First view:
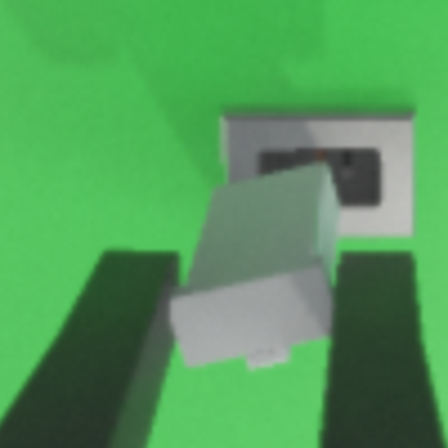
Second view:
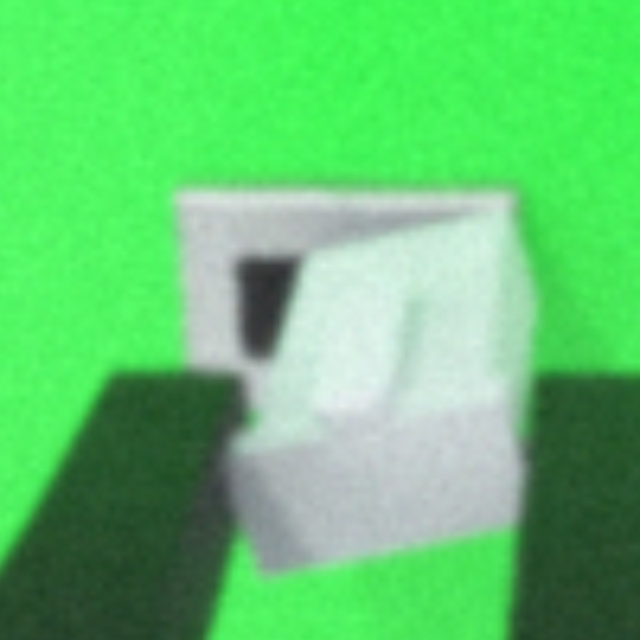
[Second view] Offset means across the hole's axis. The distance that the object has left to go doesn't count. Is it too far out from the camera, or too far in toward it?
Too far in toward the camera, 2.5 mm.
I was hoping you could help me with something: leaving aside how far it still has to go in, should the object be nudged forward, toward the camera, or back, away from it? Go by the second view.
back
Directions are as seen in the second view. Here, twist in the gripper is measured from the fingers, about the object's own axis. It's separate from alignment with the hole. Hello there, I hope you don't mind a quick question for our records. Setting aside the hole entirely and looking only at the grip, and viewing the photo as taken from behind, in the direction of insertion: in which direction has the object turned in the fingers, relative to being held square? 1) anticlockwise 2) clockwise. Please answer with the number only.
1
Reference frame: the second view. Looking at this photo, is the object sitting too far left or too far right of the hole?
It's sitting too far right.
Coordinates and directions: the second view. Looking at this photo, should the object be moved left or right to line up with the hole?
It should be moved left.
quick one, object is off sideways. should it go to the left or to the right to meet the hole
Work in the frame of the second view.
to the left
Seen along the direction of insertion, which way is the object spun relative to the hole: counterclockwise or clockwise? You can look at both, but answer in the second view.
It's spun counterclockwise.
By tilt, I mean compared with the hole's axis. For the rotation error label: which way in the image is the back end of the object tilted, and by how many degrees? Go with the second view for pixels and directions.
Right, 2°
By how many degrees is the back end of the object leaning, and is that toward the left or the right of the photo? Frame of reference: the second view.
2°, toward the right.
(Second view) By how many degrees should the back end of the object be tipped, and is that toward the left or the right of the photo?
2°, toward the left.
